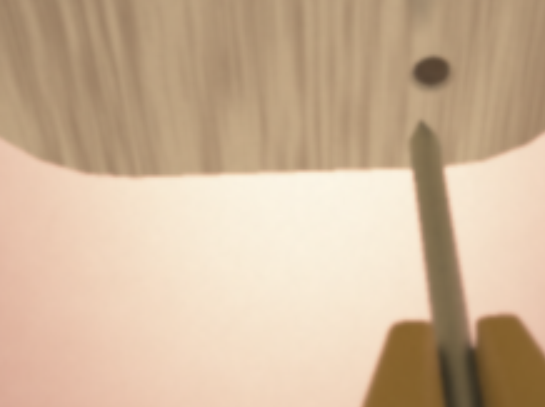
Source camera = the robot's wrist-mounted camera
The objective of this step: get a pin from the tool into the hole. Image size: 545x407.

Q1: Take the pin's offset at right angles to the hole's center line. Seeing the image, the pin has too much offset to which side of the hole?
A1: The left

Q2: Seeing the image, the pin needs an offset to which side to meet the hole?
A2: The right

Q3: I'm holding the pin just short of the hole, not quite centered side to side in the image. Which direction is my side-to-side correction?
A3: Rightward.

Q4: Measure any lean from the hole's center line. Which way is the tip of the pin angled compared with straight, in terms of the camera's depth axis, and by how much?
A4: Away from the camera, 16°

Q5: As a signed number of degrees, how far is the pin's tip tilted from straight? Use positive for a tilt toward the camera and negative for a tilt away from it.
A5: -16°
